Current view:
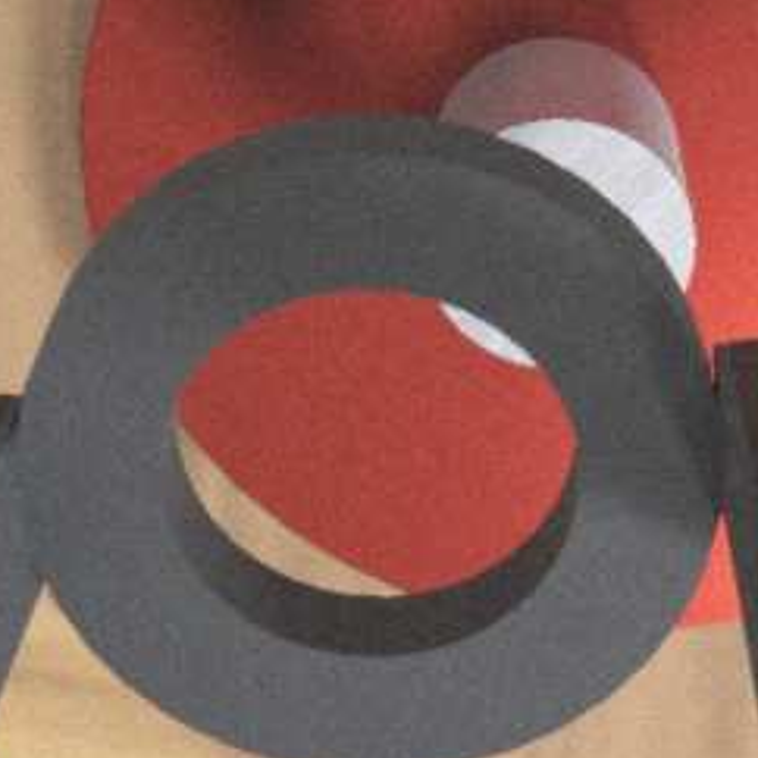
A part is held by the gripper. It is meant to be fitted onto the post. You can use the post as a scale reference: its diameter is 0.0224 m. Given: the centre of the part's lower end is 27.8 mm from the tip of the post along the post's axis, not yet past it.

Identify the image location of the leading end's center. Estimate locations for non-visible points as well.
(376, 424)
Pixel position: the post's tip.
(559, 246)
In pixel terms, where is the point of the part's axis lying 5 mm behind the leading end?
(371, 465)
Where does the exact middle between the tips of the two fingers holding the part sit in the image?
(377, 454)
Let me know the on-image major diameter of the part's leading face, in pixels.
676 px
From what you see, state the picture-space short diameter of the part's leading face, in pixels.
593 px
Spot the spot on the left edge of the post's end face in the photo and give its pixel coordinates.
(424, 241)
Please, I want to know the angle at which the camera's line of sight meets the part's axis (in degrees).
32 deg
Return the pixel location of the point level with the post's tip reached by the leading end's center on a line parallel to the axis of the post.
(399, 246)
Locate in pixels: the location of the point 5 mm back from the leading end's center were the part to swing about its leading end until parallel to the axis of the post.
(371, 463)
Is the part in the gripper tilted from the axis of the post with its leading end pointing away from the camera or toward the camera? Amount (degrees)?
toward, 2 deg
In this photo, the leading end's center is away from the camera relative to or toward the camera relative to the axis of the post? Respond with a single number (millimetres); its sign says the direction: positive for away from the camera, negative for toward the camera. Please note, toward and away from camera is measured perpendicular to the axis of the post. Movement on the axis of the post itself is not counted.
1
